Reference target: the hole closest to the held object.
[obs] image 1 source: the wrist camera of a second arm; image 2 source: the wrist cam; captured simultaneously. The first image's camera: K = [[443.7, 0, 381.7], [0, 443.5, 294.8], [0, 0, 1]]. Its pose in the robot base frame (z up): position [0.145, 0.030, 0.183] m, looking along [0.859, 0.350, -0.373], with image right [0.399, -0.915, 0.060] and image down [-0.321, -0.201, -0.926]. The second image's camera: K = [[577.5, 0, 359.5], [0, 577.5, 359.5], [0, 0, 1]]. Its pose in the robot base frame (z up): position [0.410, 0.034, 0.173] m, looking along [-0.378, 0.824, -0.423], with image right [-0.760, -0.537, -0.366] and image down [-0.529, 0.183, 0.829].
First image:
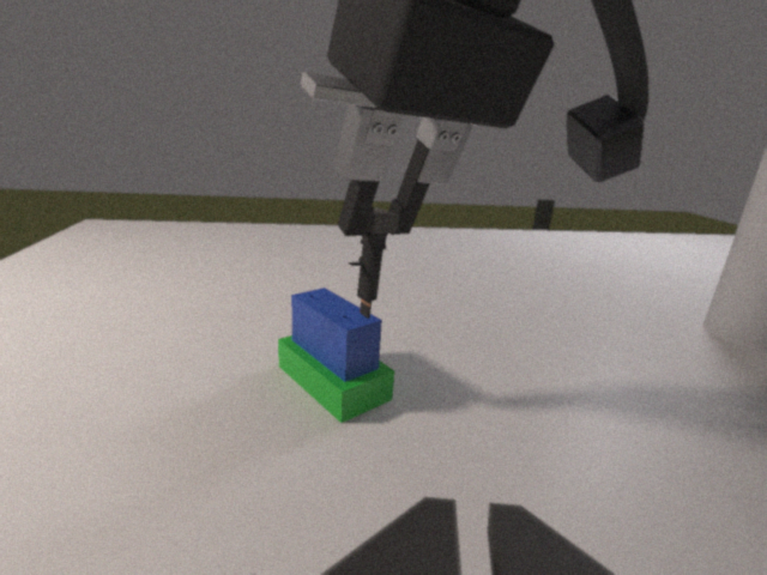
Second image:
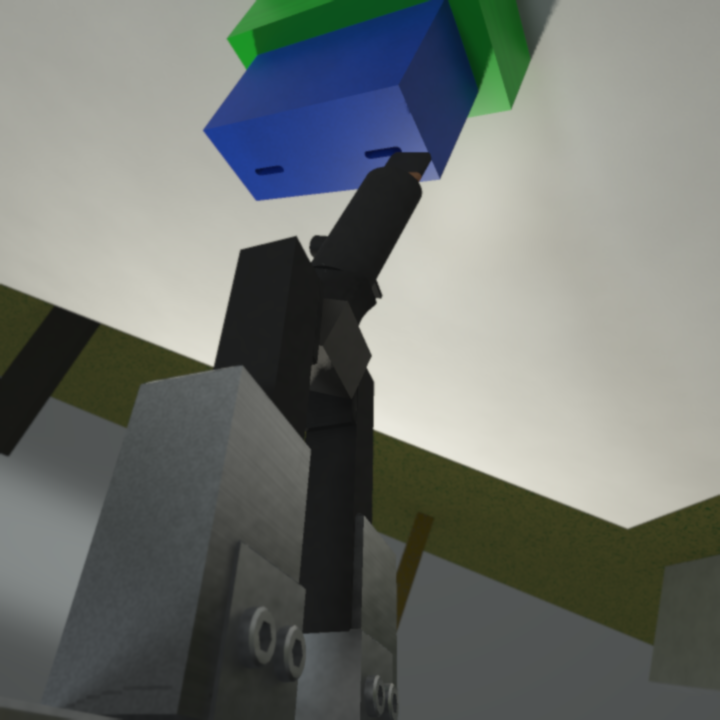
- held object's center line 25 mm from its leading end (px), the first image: x=369, y=277
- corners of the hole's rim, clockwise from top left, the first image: x=342, y=316, x=345, y=315, x=355, y=321, x=352, y=322
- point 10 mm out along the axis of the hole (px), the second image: x=369, y=179
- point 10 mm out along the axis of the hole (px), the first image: x=349, y=304
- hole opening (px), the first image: x=348, y=319
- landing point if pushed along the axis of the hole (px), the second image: x=420, y=137
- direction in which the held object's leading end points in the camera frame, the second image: [0.40, -0.78, 0.48]
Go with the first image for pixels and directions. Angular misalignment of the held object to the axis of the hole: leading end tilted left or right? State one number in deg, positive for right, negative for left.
-4
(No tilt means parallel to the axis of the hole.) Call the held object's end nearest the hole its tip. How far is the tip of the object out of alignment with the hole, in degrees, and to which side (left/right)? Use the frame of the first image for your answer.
4 degrees, left
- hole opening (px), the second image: x=382, y=152
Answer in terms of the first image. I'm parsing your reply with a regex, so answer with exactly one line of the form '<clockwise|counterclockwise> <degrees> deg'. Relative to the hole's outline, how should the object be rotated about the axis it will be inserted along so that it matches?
counterclockwise 8 deg
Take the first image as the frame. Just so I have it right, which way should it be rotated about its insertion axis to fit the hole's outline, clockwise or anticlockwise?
Anticlockwise
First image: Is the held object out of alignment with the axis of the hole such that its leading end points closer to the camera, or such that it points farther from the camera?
closer
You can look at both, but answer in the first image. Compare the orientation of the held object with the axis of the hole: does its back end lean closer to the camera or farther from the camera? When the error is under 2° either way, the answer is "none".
farther
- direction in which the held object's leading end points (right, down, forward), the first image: [-0.12, 0.94, 0.32]
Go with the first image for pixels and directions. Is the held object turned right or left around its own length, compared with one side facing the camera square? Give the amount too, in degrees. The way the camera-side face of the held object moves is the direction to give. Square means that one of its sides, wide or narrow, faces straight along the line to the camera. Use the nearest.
Unclear from this view: probably between 13° right and 45° right. A closer look or another angle would help.
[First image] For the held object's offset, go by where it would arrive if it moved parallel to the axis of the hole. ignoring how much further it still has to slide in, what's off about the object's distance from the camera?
it's too close
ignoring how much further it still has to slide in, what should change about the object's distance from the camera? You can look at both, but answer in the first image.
make it farther
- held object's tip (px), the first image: x=364, y=315
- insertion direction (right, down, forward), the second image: [0.37, -0.83, 0.42]
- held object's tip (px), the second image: x=412, y=155
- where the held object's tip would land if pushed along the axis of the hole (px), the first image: x=364, y=325
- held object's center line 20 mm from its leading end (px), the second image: x=380, y=209
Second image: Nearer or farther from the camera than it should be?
nearer
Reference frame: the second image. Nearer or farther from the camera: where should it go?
farther
